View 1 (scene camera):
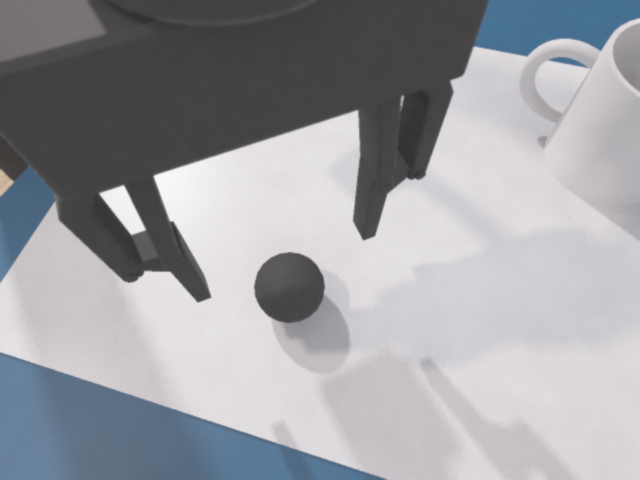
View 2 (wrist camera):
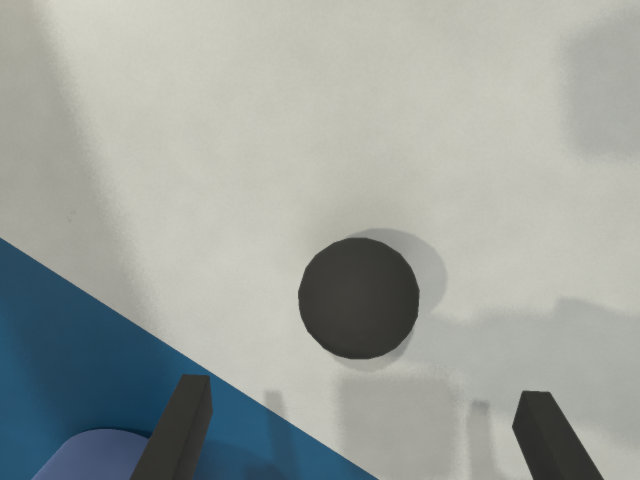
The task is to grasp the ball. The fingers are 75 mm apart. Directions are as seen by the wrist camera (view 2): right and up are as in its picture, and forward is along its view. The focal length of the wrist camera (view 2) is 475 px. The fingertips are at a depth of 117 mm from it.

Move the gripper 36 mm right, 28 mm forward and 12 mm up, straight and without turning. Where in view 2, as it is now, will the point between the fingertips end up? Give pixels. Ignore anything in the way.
(474, 330)

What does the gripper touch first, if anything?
The ball

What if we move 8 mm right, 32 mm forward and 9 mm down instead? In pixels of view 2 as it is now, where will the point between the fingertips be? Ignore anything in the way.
(378, 394)
